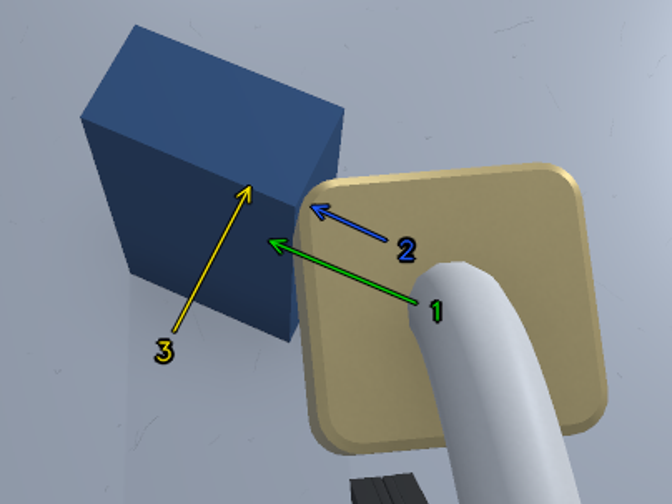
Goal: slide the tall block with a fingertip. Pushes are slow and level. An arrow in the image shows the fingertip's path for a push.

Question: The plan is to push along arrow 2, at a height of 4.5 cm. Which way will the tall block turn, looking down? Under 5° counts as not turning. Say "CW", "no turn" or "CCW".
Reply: CCW

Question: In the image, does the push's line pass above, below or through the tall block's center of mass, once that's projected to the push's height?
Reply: Above it

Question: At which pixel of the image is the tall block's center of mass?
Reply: [221, 203]

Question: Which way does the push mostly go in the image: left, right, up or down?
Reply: left
